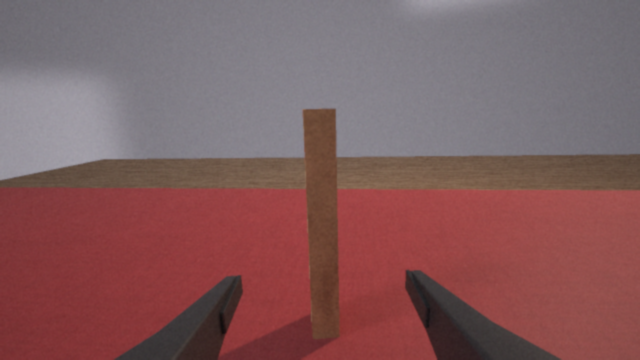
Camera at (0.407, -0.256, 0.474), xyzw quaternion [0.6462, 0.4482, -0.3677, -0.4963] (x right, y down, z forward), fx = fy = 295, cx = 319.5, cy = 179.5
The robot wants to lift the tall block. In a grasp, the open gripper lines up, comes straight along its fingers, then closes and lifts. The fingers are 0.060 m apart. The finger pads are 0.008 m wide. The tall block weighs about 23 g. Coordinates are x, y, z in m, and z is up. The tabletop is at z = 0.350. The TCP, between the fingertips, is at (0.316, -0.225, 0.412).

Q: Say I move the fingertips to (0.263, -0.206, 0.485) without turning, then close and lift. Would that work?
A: No.

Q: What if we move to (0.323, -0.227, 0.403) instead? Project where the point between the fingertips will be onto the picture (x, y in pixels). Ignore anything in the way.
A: (325, 314)

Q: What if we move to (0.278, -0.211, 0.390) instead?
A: (325, 275)

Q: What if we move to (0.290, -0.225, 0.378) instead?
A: (307, 314)

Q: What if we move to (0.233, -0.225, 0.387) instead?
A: (281, 246)

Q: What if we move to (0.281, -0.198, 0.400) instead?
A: (350, 254)

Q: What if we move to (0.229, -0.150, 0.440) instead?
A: (382, 155)

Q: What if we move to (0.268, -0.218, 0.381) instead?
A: (308, 281)
